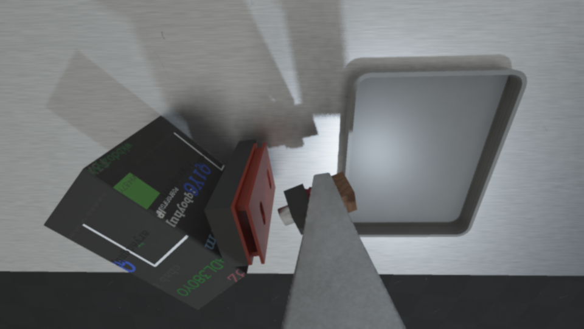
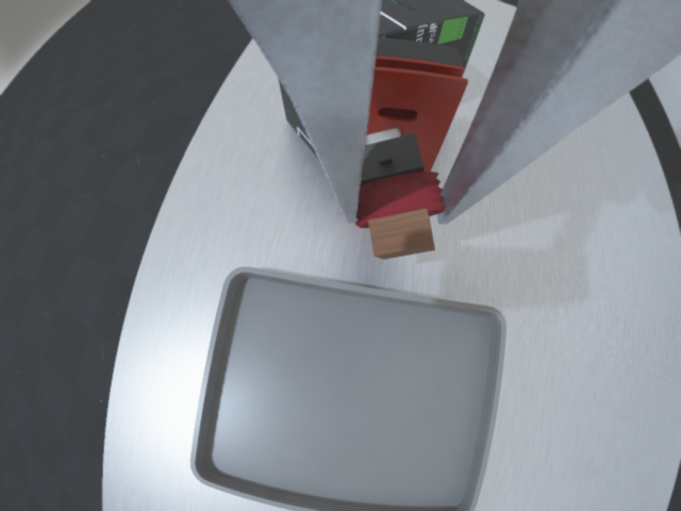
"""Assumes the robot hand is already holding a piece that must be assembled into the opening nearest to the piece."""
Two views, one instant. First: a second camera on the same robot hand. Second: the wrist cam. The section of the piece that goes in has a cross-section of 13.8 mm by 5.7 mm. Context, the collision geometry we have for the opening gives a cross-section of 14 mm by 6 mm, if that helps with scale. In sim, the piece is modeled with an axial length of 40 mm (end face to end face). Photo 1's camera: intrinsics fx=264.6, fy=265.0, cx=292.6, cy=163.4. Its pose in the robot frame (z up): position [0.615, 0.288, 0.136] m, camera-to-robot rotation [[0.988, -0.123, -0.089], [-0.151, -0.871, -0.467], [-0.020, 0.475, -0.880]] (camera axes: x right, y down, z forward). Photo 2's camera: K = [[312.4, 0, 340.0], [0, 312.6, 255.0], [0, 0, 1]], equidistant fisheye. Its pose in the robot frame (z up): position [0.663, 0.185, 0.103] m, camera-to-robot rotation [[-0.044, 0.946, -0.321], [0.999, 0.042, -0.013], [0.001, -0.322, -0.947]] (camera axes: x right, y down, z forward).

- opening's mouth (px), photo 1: [262, 213]
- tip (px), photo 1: [281, 217]
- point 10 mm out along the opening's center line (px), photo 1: [281, 211]
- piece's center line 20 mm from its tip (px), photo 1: [315, 204]
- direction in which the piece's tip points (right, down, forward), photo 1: [-0.93, 0.37, 0.00]
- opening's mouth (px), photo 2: [397, 115]
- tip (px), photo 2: [383, 134]
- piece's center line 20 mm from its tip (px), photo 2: [395, 190]
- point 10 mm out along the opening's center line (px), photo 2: [399, 136]
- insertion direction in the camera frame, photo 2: [0.05, -0.95, 0.32]
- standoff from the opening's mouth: 9.2 mm
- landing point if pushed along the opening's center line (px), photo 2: [383, 115]
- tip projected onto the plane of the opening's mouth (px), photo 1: [264, 219]
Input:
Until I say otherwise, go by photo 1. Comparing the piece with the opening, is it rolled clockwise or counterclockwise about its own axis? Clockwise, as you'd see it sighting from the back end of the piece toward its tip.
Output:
counterclockwise
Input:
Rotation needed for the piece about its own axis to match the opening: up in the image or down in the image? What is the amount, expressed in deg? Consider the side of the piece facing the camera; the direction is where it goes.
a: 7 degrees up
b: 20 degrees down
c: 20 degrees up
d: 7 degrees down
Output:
c
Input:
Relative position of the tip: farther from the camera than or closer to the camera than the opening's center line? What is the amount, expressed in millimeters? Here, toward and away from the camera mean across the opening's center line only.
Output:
3.9 mm farther
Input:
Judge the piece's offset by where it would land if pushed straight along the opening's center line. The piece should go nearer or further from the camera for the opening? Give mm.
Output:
Nearer, 3.9 mm.
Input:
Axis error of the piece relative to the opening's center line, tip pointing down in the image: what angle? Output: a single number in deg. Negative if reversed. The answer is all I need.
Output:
15
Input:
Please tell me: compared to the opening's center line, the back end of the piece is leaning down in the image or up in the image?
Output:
up
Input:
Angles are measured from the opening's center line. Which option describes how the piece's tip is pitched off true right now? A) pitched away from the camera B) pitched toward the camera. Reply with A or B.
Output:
B
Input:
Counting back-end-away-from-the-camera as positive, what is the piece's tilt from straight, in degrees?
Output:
2 degrees
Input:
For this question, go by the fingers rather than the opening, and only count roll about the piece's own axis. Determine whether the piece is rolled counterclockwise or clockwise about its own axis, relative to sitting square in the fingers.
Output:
counterclockwise
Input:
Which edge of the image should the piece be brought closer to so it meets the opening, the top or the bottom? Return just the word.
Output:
top
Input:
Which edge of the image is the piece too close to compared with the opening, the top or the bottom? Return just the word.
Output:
bottom
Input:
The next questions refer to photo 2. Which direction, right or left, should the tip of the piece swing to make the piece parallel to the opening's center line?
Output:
right
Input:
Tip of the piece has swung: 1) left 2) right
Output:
1
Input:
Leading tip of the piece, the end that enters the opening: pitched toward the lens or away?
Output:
Toward the lens
